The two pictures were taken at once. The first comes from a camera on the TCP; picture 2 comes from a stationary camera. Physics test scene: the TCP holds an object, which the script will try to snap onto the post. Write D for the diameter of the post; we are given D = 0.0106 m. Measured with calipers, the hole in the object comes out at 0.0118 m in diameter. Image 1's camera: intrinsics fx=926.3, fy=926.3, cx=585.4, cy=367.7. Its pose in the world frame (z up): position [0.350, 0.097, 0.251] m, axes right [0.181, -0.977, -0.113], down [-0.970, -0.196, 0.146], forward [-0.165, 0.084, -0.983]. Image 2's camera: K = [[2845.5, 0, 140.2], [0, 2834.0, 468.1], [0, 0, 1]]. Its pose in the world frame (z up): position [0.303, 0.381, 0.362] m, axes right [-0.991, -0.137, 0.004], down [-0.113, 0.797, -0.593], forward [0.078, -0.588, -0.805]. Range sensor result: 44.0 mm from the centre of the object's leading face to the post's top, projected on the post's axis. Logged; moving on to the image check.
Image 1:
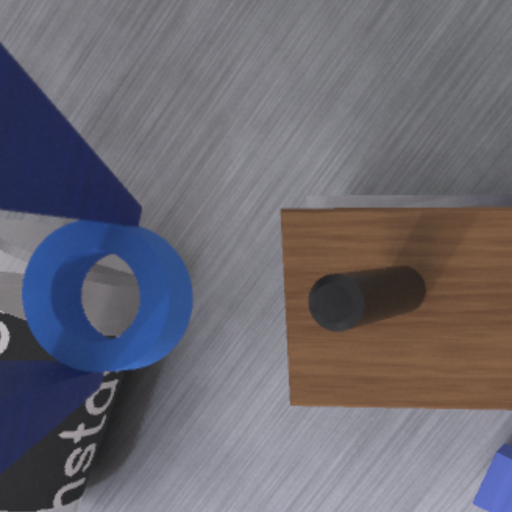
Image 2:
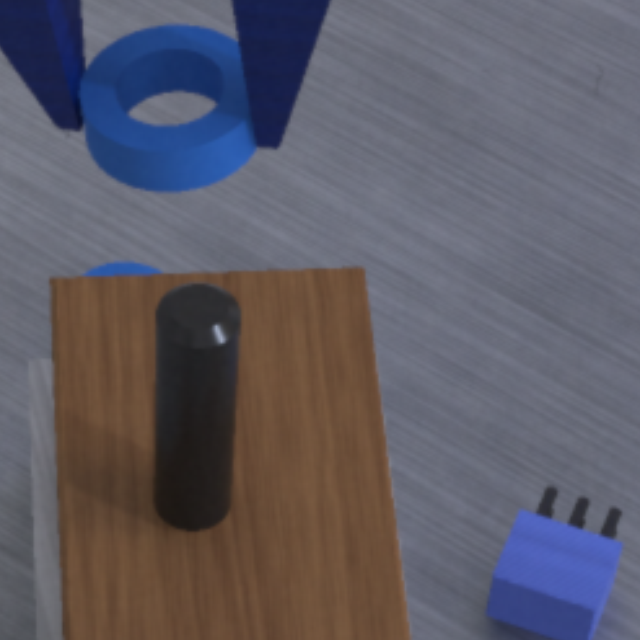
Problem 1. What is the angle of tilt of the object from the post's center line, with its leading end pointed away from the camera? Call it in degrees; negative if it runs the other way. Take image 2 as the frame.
-2

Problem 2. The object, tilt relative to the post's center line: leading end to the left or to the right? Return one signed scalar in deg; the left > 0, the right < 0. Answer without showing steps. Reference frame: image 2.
-5

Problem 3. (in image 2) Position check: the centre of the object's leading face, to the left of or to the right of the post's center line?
Left

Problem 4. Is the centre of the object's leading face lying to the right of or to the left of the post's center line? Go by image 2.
Left

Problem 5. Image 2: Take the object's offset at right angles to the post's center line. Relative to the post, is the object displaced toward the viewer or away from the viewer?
Toward the viewer

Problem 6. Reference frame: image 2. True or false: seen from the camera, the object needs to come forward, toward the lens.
False

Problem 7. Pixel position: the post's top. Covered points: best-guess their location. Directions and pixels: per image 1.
[332, 303]

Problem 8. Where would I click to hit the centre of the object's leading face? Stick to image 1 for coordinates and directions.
[123, 297]

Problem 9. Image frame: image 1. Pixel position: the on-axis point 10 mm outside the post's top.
[310, 308]

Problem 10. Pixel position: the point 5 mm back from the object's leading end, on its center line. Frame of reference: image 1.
[101, 296]

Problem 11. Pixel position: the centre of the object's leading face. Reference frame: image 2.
[174, 129]

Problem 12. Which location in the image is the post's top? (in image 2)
[198, 306]

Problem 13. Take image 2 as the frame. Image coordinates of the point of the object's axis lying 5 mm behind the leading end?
[171, 96]

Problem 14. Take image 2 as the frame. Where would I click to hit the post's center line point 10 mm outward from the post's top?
[200, 253]

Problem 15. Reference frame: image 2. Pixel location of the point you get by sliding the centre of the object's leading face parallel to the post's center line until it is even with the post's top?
[169, 380]

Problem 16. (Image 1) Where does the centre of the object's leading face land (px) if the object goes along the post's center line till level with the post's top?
[271, 279]
